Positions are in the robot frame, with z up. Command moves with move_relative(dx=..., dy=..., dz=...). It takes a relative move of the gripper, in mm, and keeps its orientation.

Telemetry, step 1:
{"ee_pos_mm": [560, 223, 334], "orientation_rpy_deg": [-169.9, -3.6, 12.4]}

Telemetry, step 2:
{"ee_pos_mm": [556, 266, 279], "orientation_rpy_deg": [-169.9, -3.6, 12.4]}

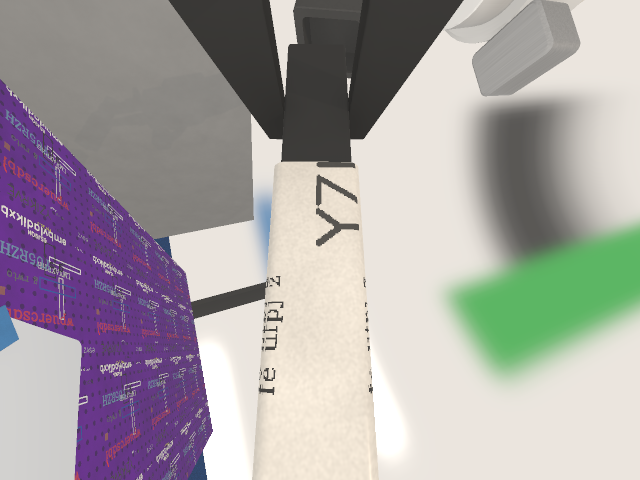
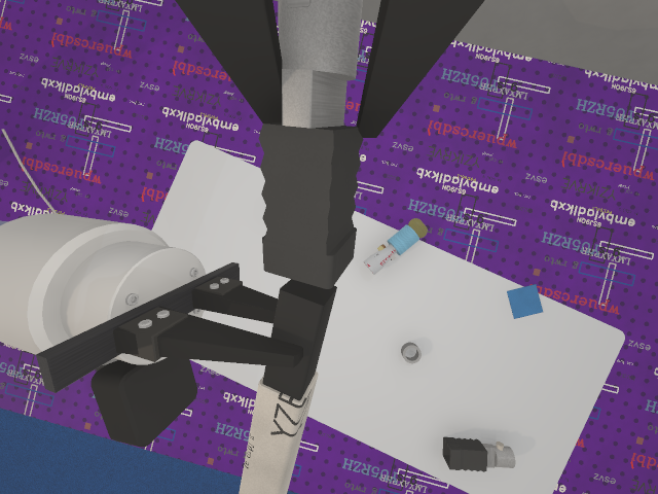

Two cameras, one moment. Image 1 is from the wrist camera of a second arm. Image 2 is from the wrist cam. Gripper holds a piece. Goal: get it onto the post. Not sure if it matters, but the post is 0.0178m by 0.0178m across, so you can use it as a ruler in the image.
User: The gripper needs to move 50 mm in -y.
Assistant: move_relative(dx=0, dy=-50, dz=0)
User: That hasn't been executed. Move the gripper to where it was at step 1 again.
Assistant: move_relative(dx=4, dy=-43, dz=55)
